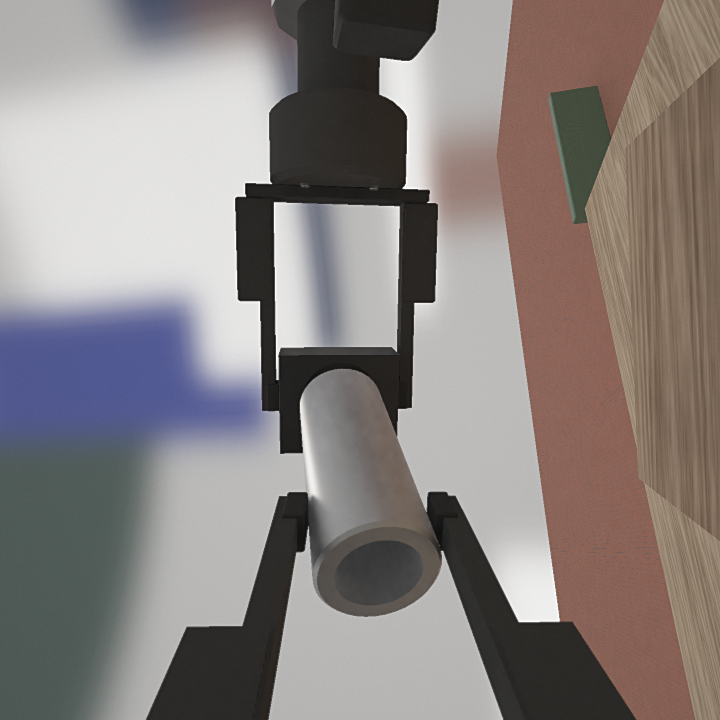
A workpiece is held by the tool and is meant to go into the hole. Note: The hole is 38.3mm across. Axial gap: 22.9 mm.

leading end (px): (340, 405)
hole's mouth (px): (340, 399)
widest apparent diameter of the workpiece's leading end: 81 px
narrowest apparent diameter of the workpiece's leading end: 69 px
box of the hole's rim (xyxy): [302, 363, 377, 434]
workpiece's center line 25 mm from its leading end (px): (347, 435)
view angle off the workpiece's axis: 31°
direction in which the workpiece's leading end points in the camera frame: [-0.15, -0.42, 0.89]
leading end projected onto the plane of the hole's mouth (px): (337, 392)
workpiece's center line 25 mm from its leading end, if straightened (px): (345, 422)

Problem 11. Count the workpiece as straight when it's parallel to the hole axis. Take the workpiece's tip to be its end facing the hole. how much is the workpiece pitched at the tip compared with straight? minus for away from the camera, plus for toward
+14°

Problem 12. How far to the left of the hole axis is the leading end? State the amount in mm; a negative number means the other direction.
0

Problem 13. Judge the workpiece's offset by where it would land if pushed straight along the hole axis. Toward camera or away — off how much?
4 mm toward the camera.
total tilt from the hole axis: 14°
